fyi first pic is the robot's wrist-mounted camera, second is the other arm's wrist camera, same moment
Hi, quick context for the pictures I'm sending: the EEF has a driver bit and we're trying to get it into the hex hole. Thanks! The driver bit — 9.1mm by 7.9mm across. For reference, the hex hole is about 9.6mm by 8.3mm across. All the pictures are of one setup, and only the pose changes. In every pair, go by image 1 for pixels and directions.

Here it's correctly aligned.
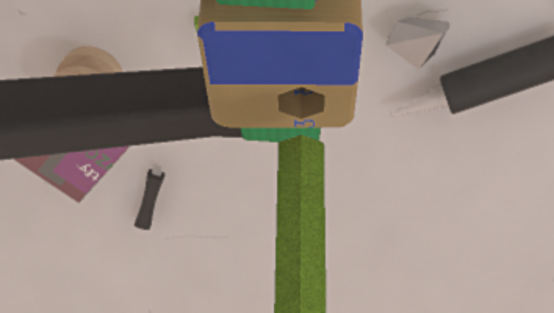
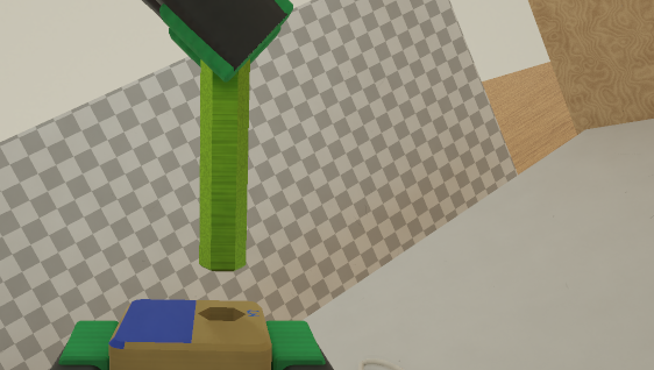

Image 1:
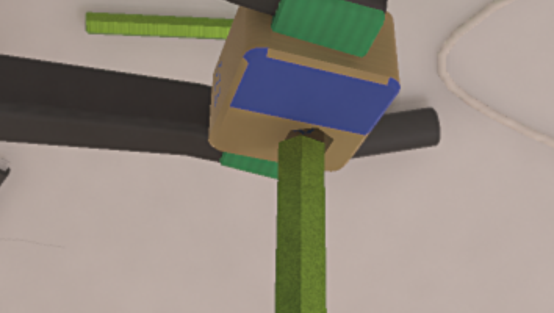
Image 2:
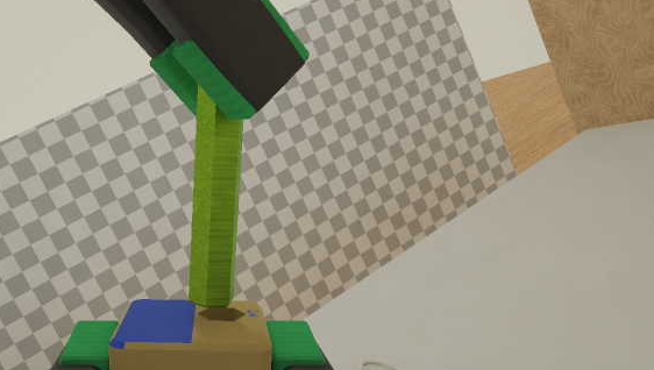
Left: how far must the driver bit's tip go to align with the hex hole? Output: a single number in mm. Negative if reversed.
-1.2
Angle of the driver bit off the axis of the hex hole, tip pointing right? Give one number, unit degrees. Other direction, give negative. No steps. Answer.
0.8
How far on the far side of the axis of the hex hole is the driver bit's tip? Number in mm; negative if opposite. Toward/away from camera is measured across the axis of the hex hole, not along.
-2.7
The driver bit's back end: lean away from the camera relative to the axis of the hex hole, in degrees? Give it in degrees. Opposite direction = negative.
2.1
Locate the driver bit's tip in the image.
(301, 147)
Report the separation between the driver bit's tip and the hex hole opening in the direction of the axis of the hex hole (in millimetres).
3.0 mm

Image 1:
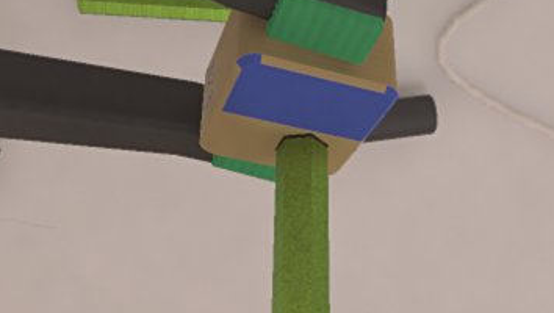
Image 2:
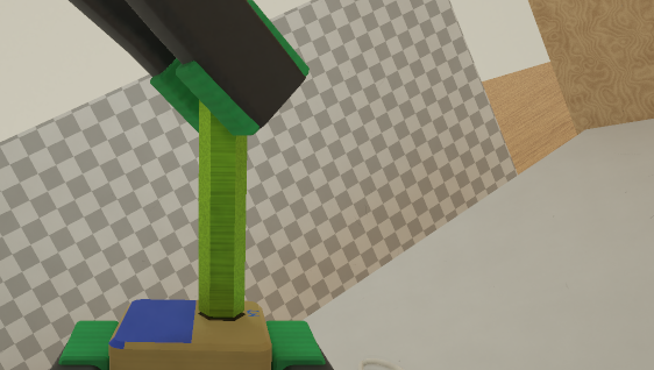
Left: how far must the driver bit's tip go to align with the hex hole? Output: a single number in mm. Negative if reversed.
0.1
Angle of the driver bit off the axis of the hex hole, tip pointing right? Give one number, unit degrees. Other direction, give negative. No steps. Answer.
0.2
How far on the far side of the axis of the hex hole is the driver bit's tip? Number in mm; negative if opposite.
-0.1
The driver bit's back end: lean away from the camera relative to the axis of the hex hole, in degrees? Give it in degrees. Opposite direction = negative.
-0.3
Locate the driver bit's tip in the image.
(301, 148)
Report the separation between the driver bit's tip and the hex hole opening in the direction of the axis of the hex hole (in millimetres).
0.2 mm
